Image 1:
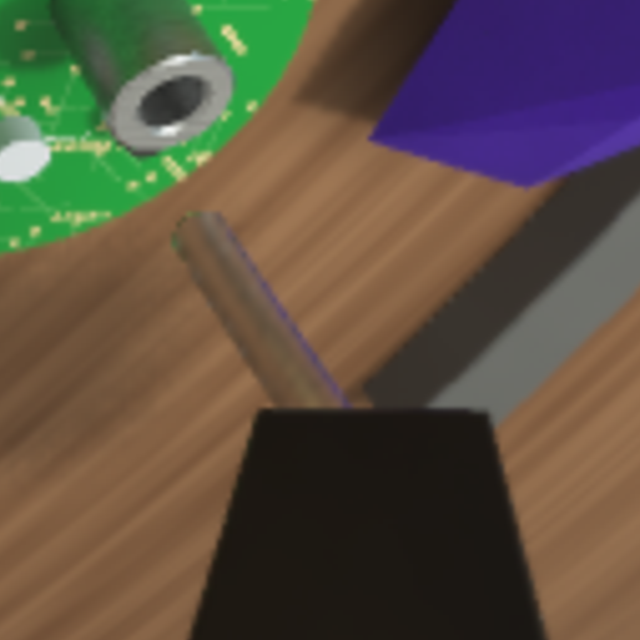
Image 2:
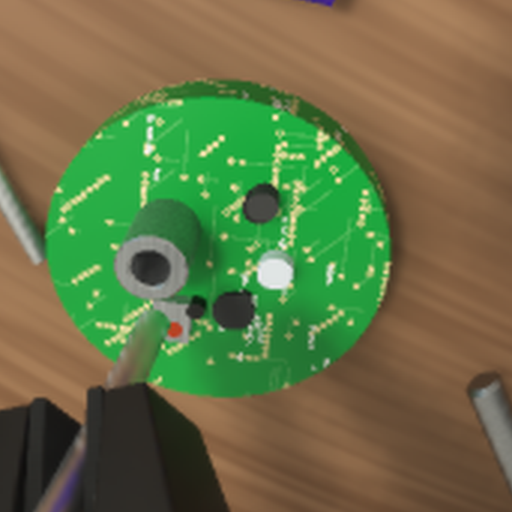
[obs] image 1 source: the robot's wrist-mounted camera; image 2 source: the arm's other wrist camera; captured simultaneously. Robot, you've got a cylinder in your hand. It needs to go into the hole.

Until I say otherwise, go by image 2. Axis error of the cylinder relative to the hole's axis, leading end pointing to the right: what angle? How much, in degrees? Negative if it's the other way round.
+2

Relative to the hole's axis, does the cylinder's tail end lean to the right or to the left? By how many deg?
Left, 2°

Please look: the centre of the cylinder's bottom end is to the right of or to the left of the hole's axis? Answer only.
Right

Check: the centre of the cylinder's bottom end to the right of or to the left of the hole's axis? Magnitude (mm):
Right, 4 mm

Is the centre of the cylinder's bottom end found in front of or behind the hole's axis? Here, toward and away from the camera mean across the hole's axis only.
Behind

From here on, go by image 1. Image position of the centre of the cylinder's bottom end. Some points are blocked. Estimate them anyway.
(194, 225)

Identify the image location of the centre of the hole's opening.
(174, 106)

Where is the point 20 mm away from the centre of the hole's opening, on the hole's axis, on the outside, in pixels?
(274, 271)

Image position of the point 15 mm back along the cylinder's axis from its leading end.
(277, 354)

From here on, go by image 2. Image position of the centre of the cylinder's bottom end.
(155, 320)

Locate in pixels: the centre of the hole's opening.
(150, 270)

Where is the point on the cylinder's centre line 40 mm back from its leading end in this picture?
(73, 485)

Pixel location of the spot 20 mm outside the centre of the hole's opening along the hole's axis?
(123, 333)

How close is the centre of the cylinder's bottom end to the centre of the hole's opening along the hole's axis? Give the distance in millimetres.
12 mm

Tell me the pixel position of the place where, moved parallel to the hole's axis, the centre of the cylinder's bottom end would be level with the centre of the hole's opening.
(168, 284)

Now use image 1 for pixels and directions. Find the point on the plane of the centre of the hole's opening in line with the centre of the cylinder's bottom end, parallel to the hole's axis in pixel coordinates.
(140, 131)

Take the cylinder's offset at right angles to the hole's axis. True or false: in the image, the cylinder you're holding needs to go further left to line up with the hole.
False

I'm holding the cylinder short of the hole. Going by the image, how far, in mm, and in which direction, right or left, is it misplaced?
4 mm, left

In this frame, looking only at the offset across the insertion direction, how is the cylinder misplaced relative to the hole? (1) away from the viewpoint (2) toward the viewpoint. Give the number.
1

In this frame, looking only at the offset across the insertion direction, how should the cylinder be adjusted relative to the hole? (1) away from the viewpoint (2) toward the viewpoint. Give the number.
2
